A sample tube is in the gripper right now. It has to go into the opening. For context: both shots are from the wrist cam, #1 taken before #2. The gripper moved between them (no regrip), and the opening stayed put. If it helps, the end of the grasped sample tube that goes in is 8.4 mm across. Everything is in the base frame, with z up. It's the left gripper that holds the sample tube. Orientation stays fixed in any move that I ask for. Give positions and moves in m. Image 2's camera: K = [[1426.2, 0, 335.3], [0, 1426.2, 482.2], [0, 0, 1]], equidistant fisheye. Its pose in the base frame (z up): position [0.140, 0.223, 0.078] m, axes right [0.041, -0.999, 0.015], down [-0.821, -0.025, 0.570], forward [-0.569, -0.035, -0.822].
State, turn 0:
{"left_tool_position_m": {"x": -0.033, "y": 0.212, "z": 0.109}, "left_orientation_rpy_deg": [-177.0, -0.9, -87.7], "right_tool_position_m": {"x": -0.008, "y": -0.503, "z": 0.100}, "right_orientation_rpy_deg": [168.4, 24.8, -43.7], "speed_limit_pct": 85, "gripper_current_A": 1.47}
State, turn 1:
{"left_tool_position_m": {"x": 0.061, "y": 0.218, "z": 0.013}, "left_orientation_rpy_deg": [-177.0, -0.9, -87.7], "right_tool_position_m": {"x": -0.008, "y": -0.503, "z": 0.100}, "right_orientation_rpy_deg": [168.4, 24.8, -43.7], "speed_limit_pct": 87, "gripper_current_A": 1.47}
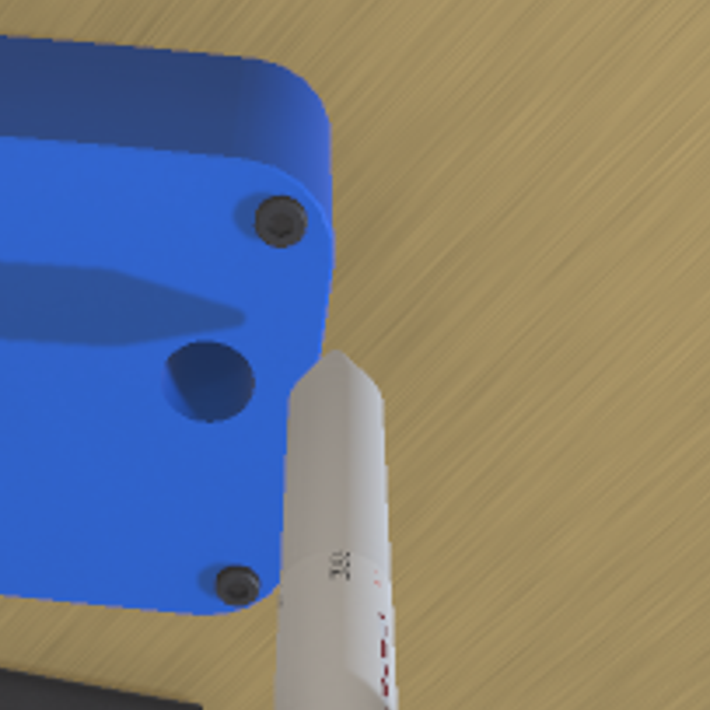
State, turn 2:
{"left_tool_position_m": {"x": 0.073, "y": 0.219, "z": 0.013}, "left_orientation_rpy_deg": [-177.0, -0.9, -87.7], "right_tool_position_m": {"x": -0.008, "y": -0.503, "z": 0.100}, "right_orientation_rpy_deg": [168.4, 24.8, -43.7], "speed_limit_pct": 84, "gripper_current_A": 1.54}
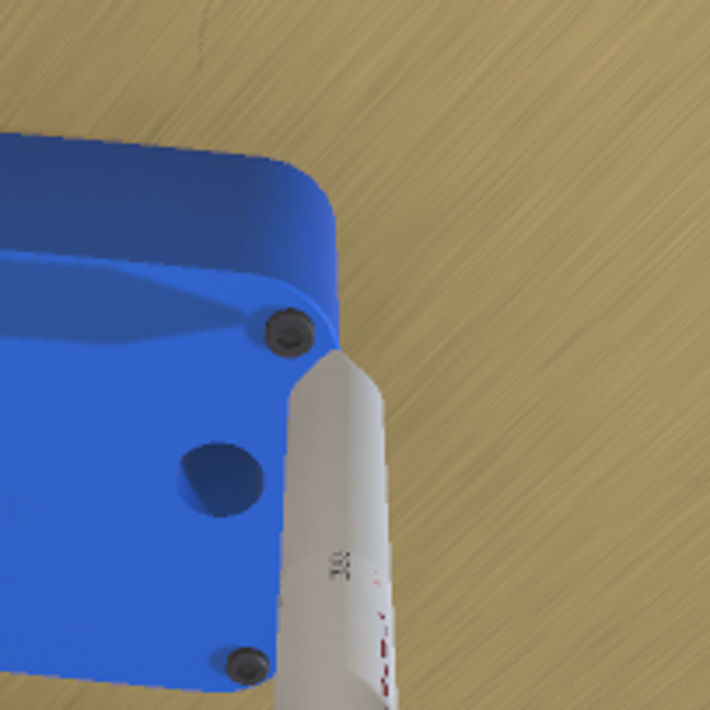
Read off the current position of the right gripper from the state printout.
{"x": -0.008, "y": -0.503, "z": 0.100}
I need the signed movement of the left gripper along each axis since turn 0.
{"x": 0.106, "y": 0.007, "z": -0.096}
